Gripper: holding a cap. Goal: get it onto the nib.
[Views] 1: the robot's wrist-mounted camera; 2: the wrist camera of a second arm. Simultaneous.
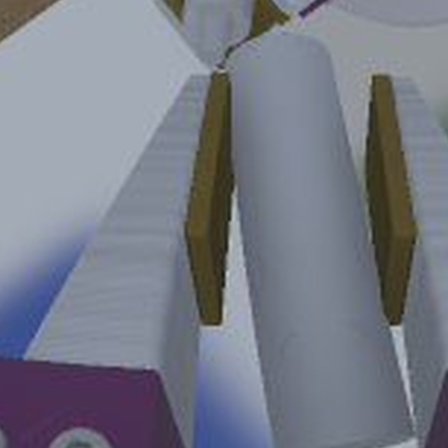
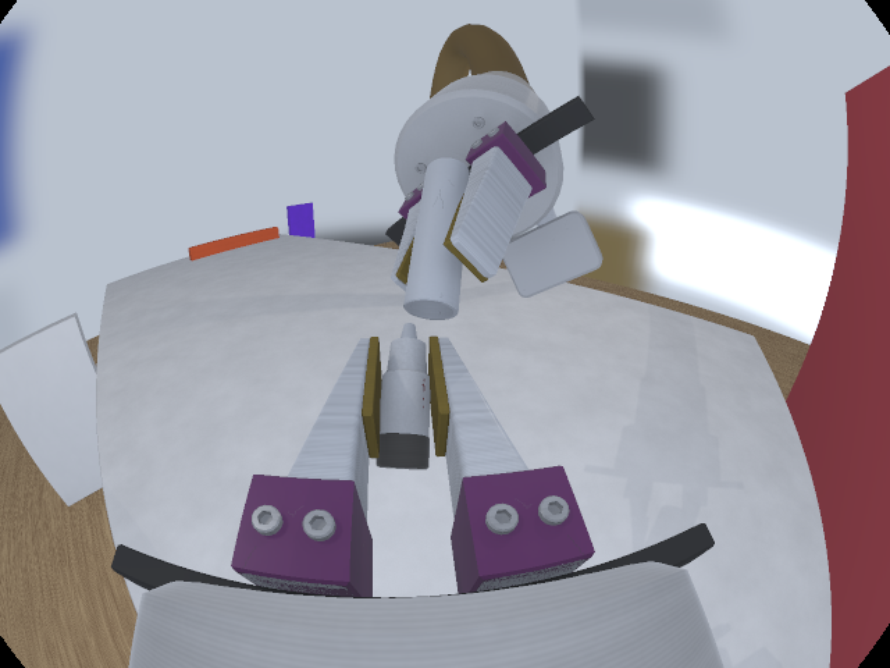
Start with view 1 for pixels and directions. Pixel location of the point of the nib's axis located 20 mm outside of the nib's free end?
(199, 181)
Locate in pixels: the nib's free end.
(212, 57)
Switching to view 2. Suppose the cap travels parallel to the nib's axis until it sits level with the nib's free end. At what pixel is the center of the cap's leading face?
(430, 314)
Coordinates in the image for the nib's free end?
(409, 325)
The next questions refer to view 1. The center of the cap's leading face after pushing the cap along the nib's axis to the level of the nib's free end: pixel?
(277, 59)
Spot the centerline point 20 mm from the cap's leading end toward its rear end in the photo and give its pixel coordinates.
(297, 193)
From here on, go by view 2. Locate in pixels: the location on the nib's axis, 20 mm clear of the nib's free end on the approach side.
(413, 269)
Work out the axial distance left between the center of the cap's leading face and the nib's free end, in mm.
1.3
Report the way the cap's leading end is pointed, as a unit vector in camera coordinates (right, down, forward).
[-0.10, 0.95, -0.31]
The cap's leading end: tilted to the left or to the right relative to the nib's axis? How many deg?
4° left
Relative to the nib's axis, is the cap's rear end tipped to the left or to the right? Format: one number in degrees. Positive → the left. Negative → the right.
-4
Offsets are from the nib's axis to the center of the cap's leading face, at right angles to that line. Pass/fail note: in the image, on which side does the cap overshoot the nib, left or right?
Right
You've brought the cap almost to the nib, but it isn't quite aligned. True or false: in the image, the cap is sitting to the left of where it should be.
False
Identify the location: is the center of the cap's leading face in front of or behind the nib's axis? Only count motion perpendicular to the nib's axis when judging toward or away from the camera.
In front
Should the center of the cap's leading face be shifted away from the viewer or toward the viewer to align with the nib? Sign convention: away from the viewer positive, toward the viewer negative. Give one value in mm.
7.3
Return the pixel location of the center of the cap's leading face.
(430, 310)
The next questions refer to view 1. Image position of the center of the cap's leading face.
(277, 66)
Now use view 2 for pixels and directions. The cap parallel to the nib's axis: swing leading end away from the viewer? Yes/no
No
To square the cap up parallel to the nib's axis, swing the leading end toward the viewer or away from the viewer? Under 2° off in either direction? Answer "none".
Toward
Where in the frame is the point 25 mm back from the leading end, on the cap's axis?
(440, 235)
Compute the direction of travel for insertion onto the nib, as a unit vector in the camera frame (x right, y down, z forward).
[-0.02, 0.90, -0.43]
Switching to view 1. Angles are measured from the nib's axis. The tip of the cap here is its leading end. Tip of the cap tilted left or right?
Left
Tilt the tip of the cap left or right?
Right
